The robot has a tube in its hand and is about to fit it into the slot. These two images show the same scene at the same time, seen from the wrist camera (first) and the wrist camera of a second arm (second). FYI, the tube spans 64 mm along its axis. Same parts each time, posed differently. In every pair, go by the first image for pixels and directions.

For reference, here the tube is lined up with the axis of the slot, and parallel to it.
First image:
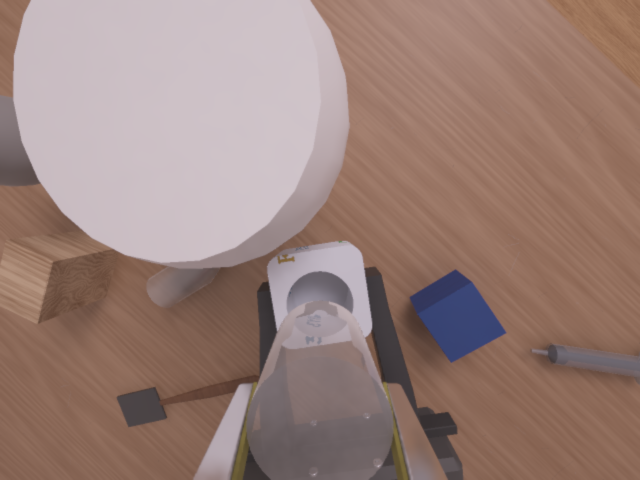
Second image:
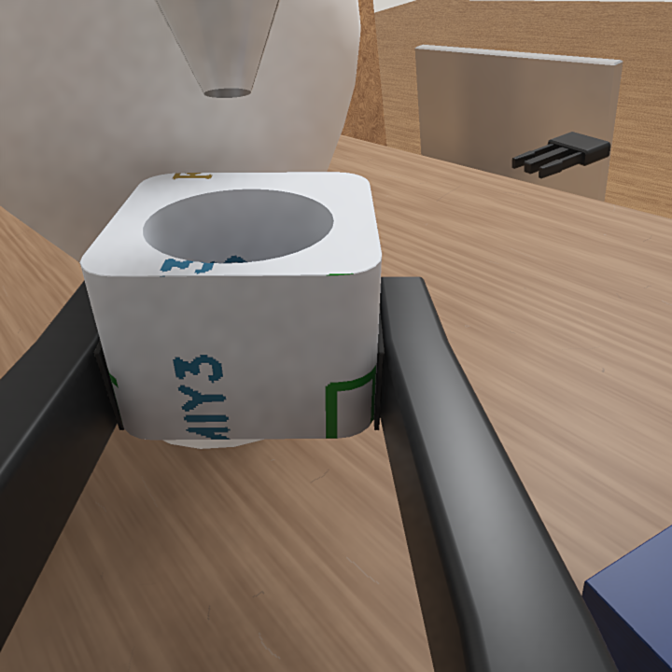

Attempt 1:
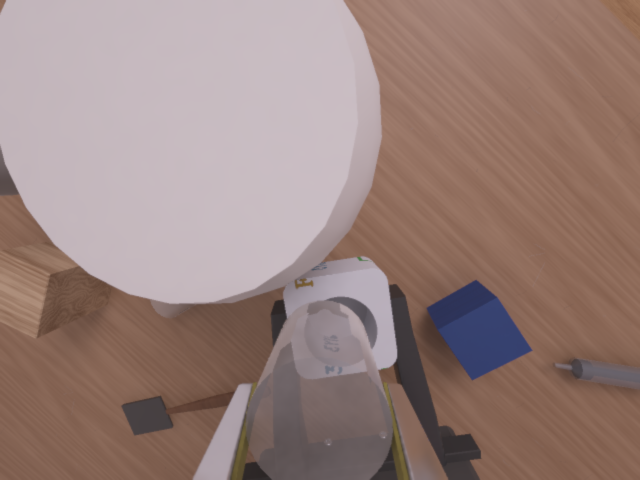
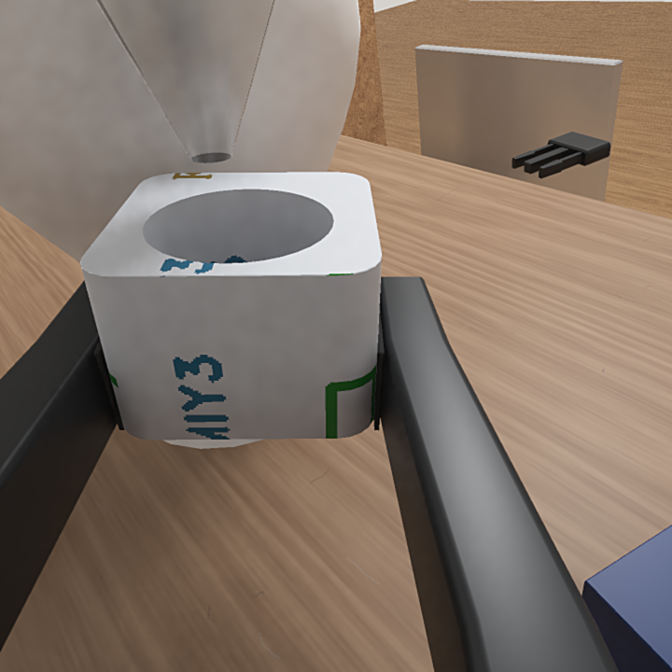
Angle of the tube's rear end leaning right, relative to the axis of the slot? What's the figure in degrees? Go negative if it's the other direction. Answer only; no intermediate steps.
-1.7

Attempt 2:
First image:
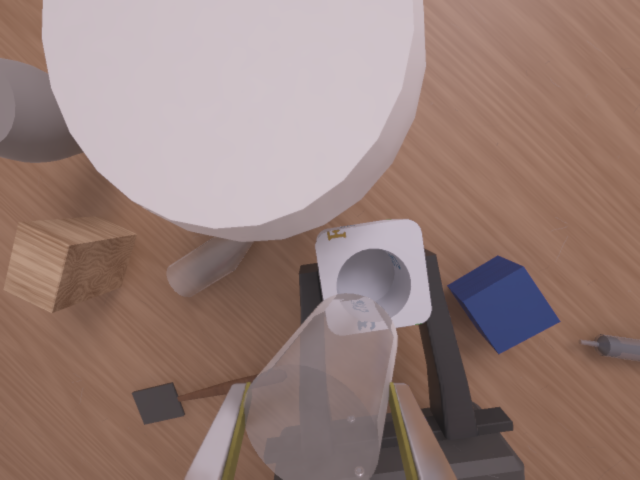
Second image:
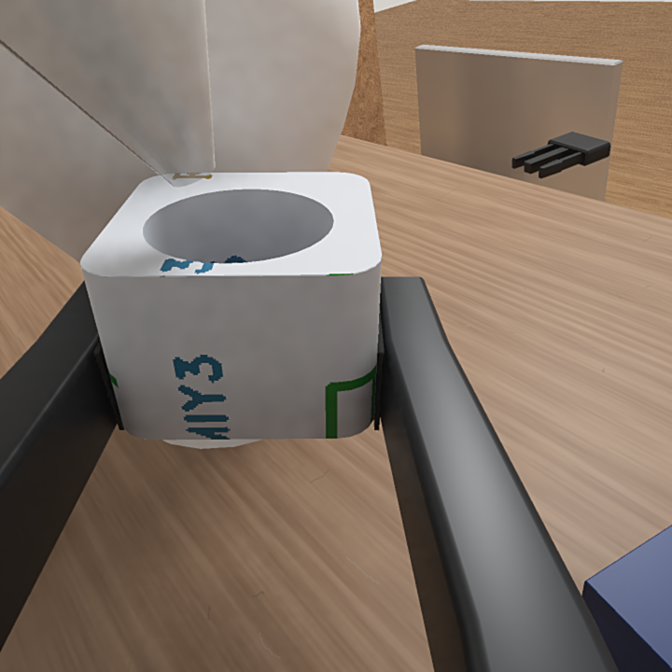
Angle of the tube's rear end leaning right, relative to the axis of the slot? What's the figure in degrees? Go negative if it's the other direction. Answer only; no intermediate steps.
-18.6

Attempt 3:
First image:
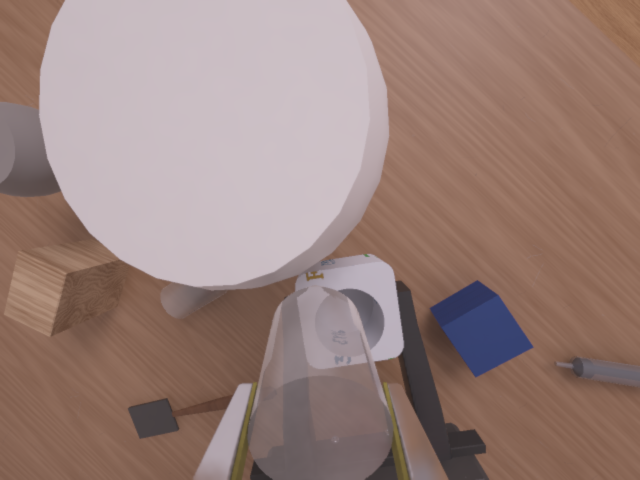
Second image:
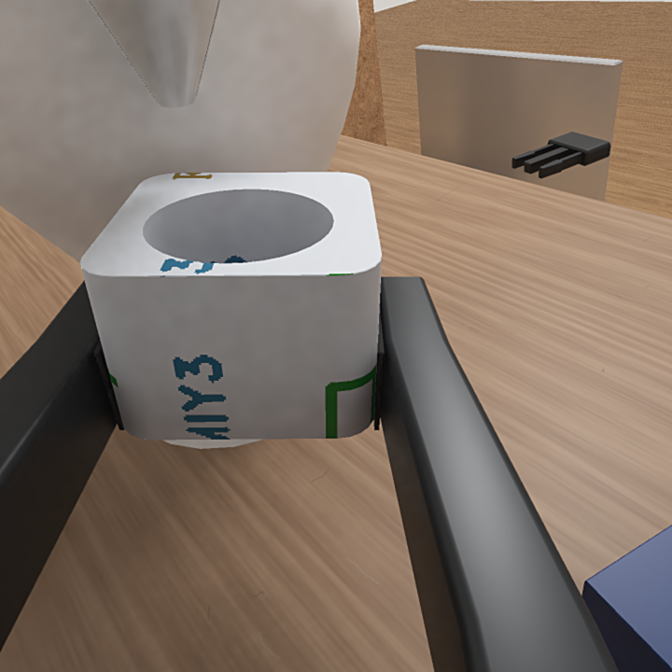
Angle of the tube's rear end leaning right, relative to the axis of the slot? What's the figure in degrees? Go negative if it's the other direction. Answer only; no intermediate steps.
0.1

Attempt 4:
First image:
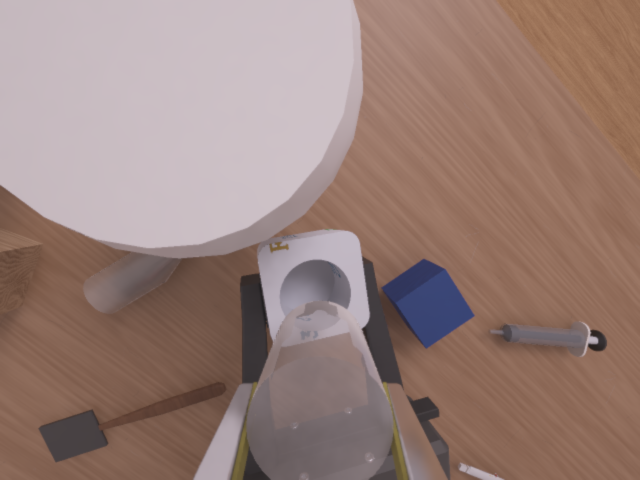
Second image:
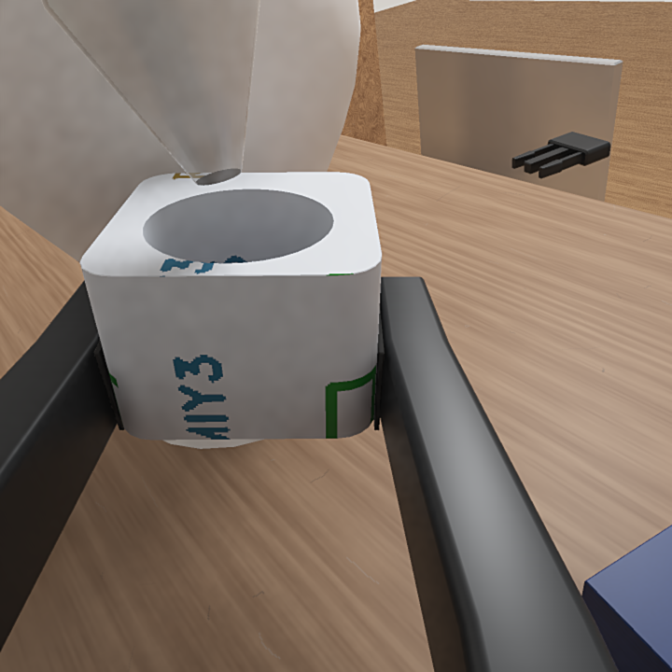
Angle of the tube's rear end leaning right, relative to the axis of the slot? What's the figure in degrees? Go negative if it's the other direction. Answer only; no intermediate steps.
-11.8

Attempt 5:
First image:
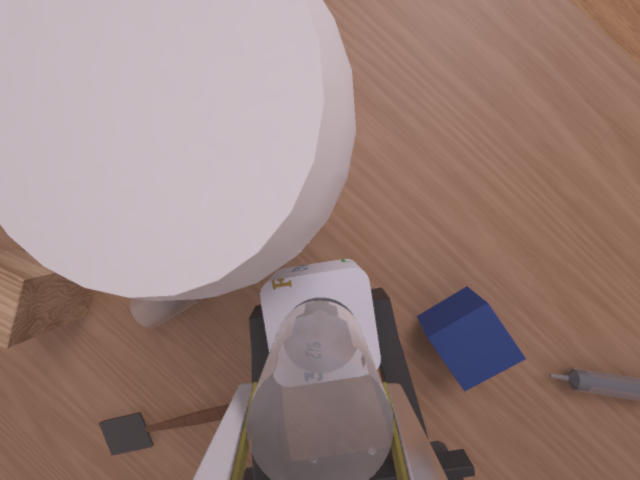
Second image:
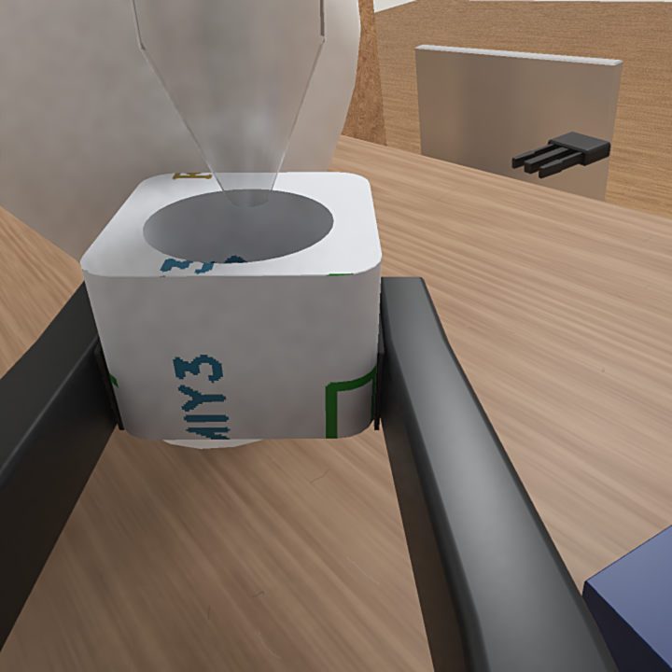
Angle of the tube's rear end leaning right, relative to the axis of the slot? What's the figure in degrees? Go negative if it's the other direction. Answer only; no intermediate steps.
-0.4
